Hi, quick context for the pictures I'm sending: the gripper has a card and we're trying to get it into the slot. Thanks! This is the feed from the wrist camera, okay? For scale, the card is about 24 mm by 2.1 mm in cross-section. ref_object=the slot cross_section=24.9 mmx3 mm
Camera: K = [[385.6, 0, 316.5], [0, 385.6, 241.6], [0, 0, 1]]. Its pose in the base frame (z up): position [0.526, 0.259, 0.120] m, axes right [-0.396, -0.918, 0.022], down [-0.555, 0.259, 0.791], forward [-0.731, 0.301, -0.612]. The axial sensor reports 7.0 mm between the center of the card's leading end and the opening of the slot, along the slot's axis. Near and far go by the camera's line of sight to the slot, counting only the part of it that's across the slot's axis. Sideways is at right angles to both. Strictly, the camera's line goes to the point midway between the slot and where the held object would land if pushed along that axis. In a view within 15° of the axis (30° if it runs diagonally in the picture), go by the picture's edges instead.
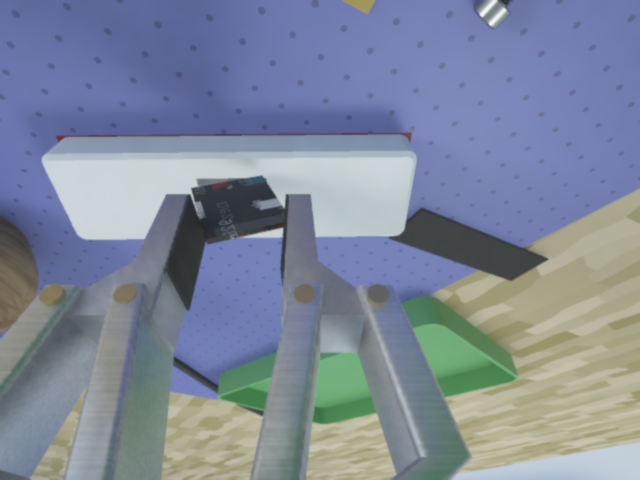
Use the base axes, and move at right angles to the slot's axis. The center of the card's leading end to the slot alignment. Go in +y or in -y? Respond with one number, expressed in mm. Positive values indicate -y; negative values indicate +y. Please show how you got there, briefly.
Move right ≈ 1.1 mm, along [-0.71, -0.70, 0.09]
Move away from the camera ≈ 3.1 mm, along [-0.68, 0.71, 0.21]
y: 1.1 × -0.7 + 3.1 × 0.71 = 1.4 mm
Answer: -1.4
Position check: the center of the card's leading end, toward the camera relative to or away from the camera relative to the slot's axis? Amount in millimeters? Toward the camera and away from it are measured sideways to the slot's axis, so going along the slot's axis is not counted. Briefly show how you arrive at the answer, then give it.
Leading end at [227, 183], slot at [231, 181]
Gap along the axis ≈ 7.0 mm
Pushed straight in, it lands at [230, 173]
Its miss has a component of 7.5 px toward the camera
Scale that way ≈ 2.42 px/mm
Offset = 7.5 / 2.42 = 3.1 mm
Answer: Toward, 3.1 mm
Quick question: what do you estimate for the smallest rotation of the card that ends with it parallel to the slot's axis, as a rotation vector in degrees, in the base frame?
[-20, 5, 5]
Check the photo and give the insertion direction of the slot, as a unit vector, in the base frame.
[-0.21, 0.09, -0.97]
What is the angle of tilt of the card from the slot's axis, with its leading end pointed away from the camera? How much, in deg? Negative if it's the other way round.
+12
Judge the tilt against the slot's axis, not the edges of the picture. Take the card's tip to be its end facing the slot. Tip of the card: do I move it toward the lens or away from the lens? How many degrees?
Toward the lens, 12°
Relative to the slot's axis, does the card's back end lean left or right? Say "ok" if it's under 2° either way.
Right
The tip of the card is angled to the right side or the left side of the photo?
It is angled to the left side.
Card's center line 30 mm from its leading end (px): [249, 228]
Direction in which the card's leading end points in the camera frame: [-0.37, -0.53, 0.76]
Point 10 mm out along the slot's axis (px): [227, 196]
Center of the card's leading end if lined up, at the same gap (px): [228, 192]
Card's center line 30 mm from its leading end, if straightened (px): [210, 239]
